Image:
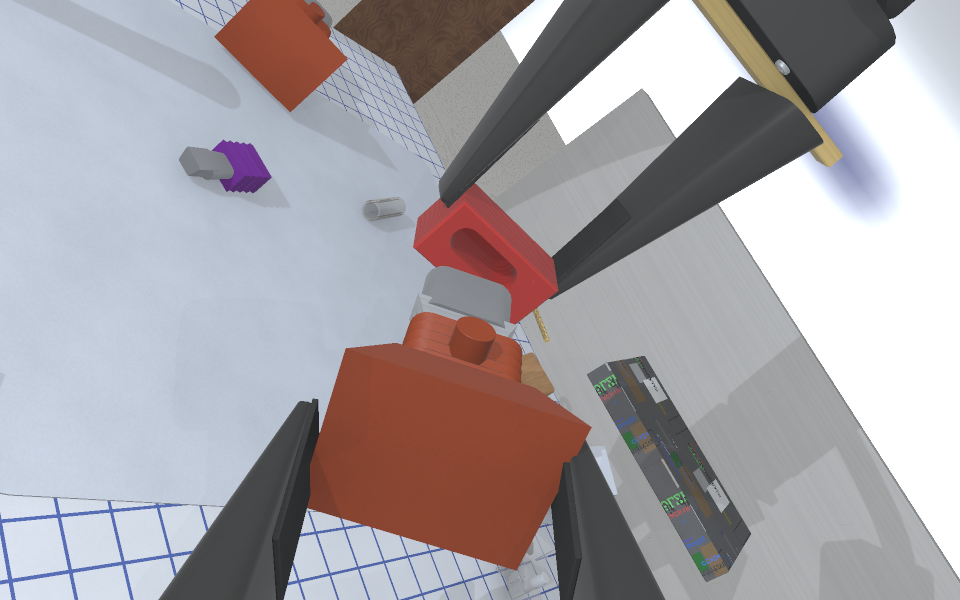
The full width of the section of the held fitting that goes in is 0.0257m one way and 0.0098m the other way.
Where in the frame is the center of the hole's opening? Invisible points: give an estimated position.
[484, 259]

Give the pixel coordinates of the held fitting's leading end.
[468, 288]

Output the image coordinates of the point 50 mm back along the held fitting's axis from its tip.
[451, 388]

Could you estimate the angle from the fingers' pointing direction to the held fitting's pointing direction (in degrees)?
4 degrees

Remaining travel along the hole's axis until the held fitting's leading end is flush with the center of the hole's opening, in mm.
20 mm

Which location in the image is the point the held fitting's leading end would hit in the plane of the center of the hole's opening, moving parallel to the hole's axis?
[469, 256]

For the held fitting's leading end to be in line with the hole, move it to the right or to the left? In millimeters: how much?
Right, 4 mm

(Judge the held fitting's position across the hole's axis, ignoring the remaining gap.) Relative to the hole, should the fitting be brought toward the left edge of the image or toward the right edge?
It should be brought toward the right edge.

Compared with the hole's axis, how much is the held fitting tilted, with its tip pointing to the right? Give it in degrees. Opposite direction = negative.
4

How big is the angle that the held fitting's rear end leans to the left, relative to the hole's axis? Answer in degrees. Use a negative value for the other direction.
4

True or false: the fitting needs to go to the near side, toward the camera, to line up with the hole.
False

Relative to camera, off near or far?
Near

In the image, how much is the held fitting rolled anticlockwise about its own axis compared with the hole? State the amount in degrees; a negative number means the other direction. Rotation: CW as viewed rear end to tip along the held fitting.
28

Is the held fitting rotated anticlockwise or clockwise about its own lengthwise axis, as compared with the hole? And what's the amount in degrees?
Anticlockwise, 28 degrees

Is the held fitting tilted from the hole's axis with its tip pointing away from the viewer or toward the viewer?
Away

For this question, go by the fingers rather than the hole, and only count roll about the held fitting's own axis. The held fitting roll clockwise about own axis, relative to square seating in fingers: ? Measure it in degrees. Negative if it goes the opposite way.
14

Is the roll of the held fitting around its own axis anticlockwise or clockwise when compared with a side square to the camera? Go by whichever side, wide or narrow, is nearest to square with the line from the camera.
Clockwise
